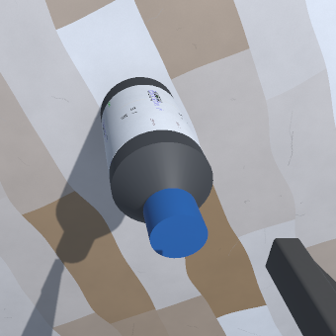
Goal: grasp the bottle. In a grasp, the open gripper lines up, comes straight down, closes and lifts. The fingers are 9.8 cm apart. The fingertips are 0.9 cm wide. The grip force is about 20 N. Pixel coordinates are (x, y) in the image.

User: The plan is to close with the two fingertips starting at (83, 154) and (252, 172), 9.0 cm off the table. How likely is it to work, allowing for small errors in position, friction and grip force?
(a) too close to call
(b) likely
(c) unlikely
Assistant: b
